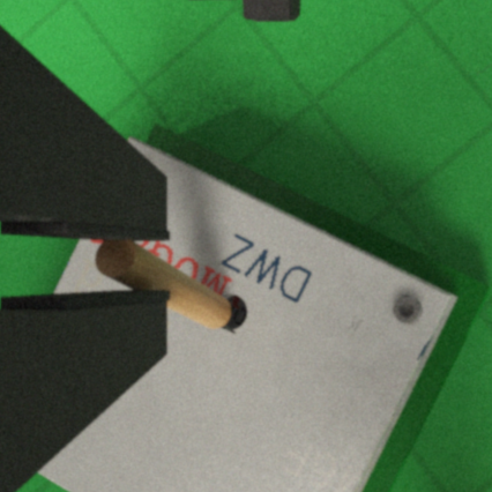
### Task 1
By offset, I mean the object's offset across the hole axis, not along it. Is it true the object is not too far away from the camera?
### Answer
No
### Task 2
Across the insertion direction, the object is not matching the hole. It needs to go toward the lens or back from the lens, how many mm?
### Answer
Toward the lens, 2 mm.
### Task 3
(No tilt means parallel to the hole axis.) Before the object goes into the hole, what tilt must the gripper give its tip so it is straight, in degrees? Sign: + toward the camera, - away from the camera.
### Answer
-2°
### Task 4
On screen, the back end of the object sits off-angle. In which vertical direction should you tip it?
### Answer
Down
